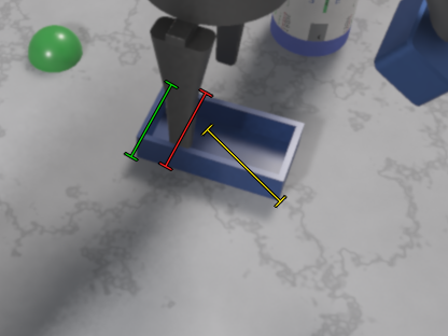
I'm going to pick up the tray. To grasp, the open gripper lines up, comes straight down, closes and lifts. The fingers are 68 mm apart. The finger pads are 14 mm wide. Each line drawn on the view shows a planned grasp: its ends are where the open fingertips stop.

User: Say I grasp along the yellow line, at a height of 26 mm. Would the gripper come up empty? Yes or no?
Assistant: Yes
